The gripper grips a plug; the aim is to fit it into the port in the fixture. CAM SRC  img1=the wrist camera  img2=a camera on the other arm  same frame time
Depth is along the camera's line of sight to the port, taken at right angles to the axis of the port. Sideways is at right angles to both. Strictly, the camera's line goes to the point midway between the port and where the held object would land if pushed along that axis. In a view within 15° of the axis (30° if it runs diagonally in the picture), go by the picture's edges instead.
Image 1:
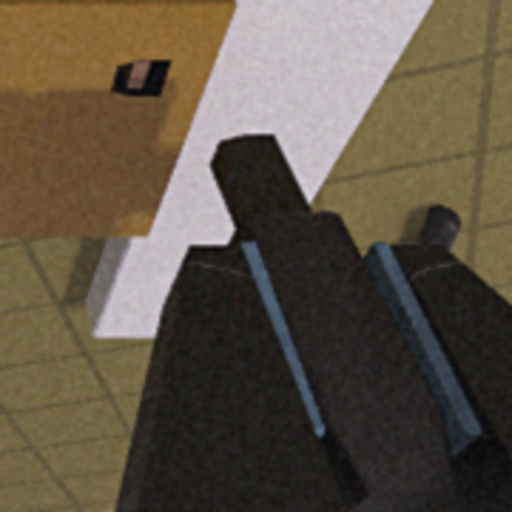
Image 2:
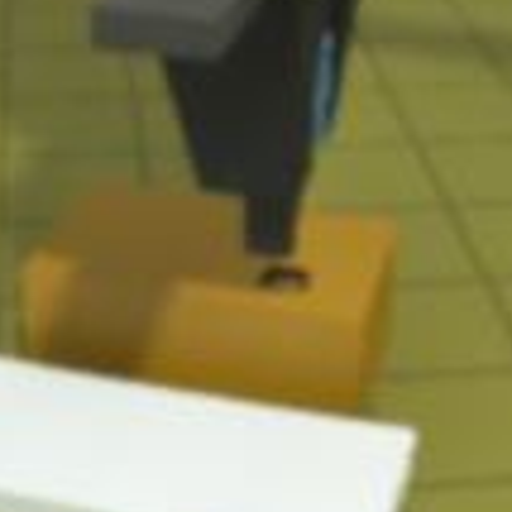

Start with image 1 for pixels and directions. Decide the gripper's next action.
Swing the plug's tail end 3° left, pivoting on its tip. Move the plug 10 mm left and 4 mm toward the camera. Then push it straight in.
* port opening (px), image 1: [140, 78]
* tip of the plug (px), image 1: [239, 150]
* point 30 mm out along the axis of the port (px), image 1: [202, 282]
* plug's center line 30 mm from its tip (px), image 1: [348, 393]
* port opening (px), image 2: [285, 278]
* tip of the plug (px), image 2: [272, 246]
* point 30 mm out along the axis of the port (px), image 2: [291, 122]
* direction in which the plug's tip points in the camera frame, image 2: [0.02, 0.91, 0.42]
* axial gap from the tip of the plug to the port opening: 12 mm
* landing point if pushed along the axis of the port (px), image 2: [270, 307]
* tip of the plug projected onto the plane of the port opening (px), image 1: [211, 79]
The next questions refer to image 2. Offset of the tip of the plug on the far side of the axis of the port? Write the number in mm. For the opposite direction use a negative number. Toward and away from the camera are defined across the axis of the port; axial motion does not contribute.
-10
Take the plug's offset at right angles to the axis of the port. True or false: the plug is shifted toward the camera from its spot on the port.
True
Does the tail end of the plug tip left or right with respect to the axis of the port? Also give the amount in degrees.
left, 1°
